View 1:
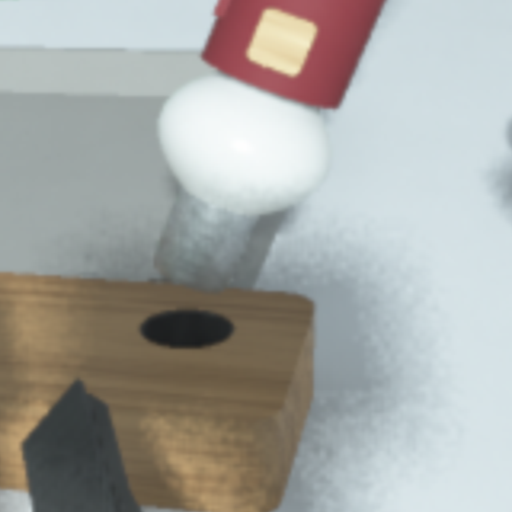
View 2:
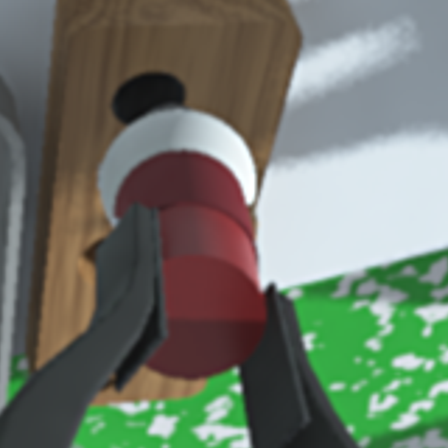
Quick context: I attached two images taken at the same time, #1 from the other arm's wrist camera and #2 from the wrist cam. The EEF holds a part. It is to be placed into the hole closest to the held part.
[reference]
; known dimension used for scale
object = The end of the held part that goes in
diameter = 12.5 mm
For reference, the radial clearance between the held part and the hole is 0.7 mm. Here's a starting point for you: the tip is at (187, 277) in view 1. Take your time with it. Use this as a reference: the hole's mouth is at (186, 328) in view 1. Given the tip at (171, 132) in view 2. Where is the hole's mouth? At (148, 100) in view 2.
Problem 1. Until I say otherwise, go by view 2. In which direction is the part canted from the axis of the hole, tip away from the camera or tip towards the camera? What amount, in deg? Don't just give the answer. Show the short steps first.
If it were straight, the part would be seen about 46° from end-on
It's seen about 23° from end-on
Its back end leans 46 - 23 = 23° towards the camera, so its tip points away from the camera
Final answer: Away, 23 deg
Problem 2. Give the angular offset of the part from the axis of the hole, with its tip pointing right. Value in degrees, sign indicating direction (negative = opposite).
4
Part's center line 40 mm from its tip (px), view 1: (289, 33)
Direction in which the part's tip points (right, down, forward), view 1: [-0.31, 0.89, 0.32]
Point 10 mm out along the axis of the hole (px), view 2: (159, 136)
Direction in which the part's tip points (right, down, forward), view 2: [0.00, -0.46, 0.89]
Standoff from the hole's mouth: 9.9 mm
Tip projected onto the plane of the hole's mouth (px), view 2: (160, 97)
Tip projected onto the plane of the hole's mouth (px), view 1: (188, 335)
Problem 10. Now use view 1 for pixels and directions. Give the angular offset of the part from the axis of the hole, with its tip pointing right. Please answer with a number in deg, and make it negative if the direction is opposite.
-22
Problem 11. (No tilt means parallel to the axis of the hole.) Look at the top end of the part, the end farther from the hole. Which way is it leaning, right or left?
Right
